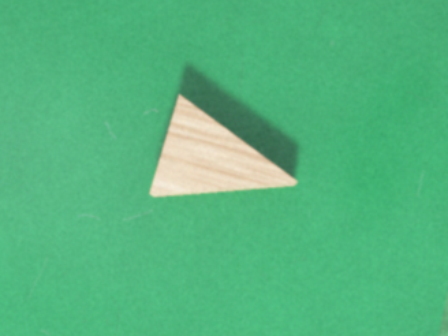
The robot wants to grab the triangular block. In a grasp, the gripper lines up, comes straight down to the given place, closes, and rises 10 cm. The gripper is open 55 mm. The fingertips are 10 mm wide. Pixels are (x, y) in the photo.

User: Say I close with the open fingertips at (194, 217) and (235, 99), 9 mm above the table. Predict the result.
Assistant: It's held firmly, and lifts cleanly.
